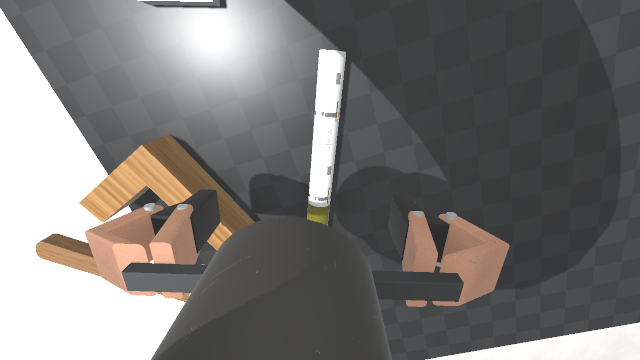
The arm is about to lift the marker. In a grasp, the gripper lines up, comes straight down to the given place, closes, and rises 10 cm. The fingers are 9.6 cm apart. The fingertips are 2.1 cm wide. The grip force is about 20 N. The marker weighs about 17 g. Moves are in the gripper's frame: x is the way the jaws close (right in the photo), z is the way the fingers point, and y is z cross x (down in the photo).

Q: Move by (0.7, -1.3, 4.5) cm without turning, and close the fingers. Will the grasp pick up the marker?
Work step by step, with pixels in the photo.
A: Open fingertips: (250, 159) and (387, 163)
Their height above the table: 0.6 cm
Way in: clear.
The fingers overlap it by 1.0 cm from their tips.
Width at the pads: 1.6 cm
Once gripped, the pads press on it head-on.
Weight: about 17 g
Center of mass: (322, 163), 0.1 cm horizontally from the middle of where it's gripped
The pads can hold that.
Answer: Yes.

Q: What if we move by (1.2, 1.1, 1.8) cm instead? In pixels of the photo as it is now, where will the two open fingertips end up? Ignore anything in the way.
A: (250, 209) and (400, 213)

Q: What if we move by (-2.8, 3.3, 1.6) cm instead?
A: (192, 237) and (336, 241)

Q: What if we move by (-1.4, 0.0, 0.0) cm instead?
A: (193, 205) and (364, 211)

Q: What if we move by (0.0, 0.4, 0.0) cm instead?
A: (219, 213) and (389, 218)

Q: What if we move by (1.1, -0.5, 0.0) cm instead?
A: (236, 198) and (410, 203)

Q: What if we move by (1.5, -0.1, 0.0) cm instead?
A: (245, 205) and (417, 210)
